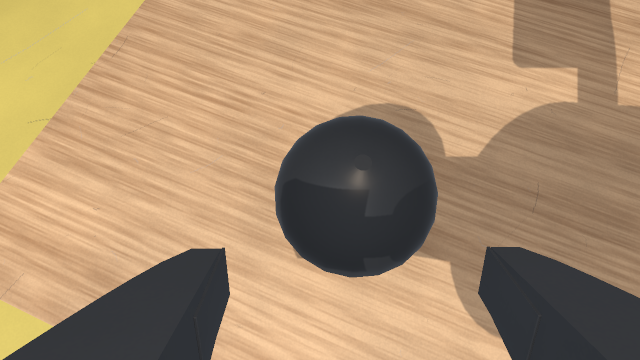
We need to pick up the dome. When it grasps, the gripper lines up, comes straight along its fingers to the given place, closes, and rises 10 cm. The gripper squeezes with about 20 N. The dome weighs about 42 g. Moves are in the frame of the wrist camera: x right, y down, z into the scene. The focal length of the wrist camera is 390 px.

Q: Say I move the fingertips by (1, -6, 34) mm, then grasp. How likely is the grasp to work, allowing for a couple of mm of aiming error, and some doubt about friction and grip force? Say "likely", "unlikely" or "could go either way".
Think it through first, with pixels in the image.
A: Open fingertips: (251, 233) and (443, 232)
Their height above the table: 12 mm
Way in: clear.
The fingers overlap it by 11 mm from their tips.
They meet a corner or a slope.
That's too steep for friction to hold.
Answer: unlikely

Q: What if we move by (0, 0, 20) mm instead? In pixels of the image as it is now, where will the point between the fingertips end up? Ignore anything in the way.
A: (349, 256)

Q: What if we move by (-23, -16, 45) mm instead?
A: (284, 201)
